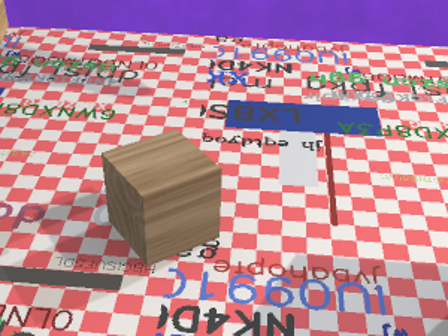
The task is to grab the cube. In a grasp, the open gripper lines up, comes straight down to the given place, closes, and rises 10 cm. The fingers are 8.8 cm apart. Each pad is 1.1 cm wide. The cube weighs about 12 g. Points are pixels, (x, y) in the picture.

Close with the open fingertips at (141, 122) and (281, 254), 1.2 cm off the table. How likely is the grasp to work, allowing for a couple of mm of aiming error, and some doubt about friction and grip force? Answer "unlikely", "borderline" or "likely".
borderline
